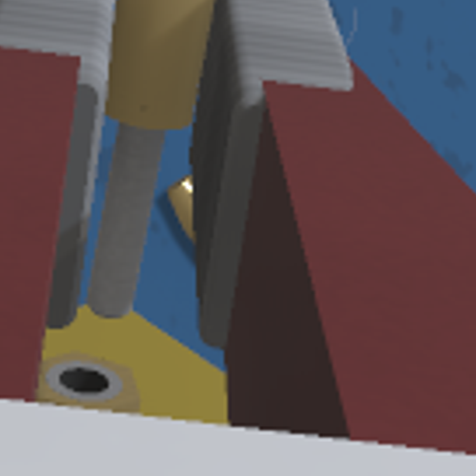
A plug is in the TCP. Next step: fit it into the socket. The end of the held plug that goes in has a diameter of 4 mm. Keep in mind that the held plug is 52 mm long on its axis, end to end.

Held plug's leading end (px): [107, 311]
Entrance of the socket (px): [84, 381]
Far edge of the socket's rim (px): [86, 368]
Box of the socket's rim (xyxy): [58, 368, 109, 394]
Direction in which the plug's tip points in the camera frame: [-0.18, 0.96, 0.22]
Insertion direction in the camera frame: [-0.15, 0.96, 0.23]
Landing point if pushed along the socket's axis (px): [94, 397]
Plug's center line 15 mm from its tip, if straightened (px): [133, 146]
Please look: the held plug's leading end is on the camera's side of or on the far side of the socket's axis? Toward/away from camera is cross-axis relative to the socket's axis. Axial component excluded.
Camera's side
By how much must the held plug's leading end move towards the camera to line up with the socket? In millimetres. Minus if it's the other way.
-2.6
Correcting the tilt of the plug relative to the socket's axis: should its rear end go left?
Yes
